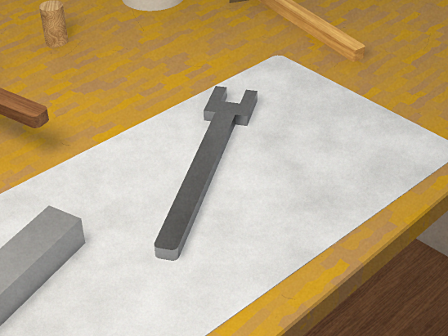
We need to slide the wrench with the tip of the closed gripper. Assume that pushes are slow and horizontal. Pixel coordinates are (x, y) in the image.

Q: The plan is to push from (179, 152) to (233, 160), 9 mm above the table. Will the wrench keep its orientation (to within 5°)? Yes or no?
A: No
